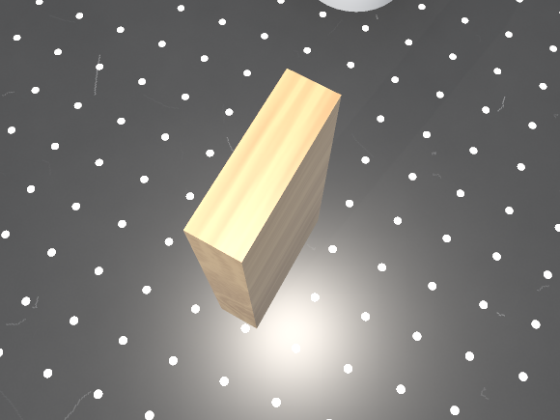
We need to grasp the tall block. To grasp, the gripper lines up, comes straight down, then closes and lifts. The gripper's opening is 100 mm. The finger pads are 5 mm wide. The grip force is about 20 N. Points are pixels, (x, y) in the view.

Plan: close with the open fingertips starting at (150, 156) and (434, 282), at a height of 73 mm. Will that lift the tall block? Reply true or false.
true
